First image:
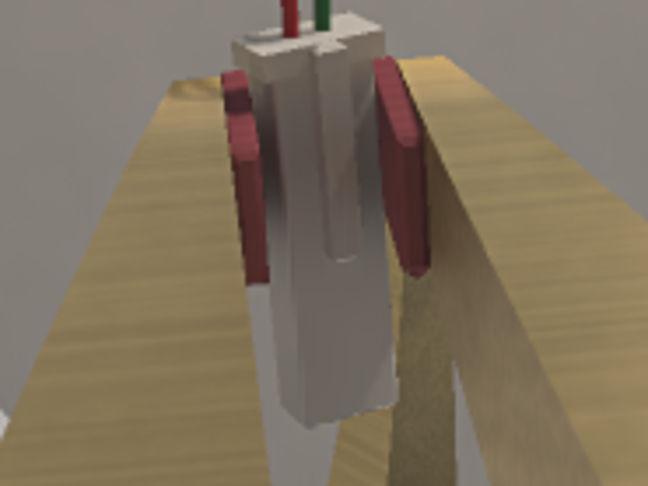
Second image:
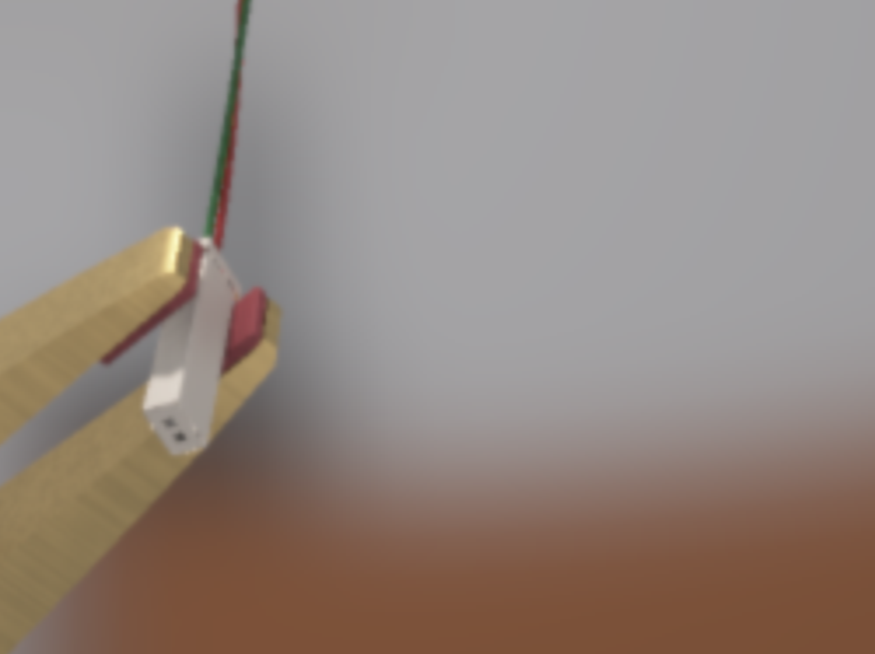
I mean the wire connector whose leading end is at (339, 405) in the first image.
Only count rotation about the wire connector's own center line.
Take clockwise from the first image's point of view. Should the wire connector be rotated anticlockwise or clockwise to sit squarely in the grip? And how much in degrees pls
clockwise, 21°
